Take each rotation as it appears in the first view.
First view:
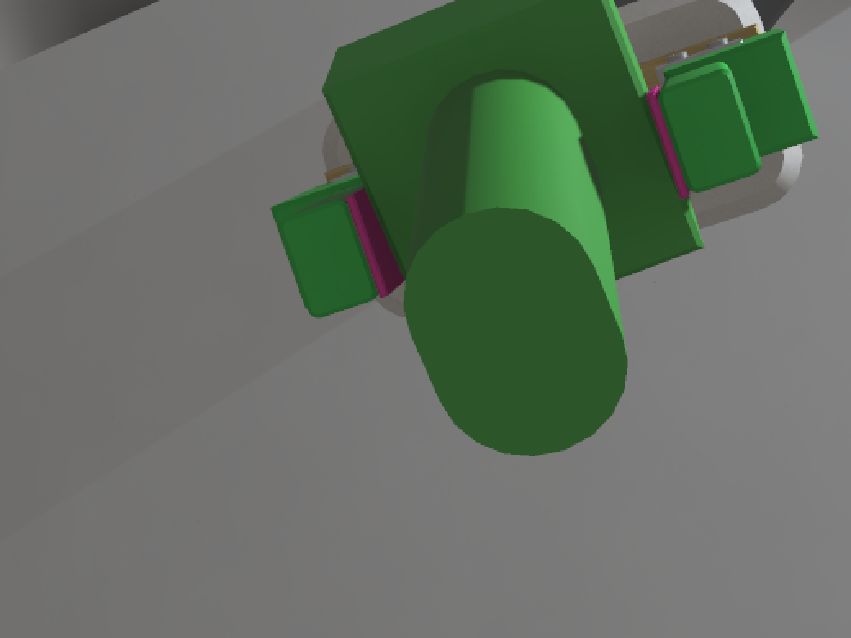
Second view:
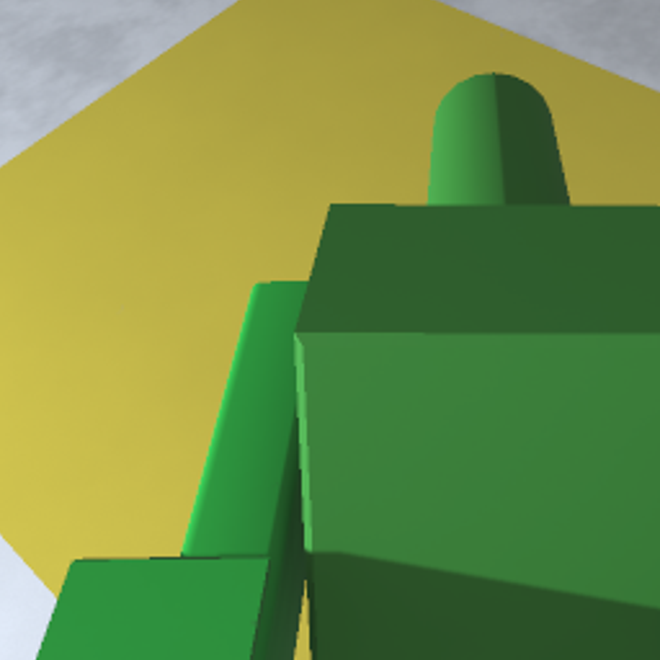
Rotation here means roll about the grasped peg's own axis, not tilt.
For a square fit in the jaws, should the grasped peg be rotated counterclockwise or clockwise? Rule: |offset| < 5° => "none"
none
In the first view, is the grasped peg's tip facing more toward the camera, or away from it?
Toward
